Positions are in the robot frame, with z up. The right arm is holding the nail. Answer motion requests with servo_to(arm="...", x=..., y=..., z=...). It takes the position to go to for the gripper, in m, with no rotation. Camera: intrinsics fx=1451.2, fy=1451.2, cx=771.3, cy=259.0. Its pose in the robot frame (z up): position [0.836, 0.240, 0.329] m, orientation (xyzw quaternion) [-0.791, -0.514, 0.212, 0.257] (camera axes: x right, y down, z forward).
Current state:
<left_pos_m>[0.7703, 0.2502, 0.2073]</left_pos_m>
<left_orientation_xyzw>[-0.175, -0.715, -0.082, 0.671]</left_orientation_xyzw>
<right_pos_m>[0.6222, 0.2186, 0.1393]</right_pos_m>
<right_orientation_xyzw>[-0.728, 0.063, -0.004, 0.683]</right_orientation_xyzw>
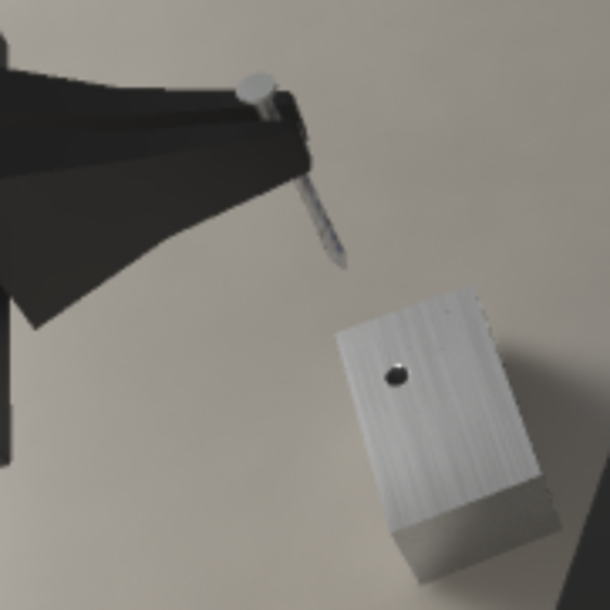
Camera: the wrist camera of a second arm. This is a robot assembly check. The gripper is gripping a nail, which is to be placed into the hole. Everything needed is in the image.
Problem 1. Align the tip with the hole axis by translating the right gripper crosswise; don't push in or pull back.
servo_to(arm="right", x=0.6214, y=0.2186, z=0.1393)

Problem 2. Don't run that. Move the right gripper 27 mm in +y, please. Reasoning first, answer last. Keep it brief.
Now at [0.6222, 0.2186, 0.1393]
Move by [0.0000, 0.0270, 0.0000]
x: 0.6222 + 0.0000 = 0.6222
y: 0.2186 + 0.0270 = 0.2456
z: 0.1393 + 0.0000 = 0.1393
Answer: servo_to(arm="right", x=0.6222, y=0.2456, z=0.1393)
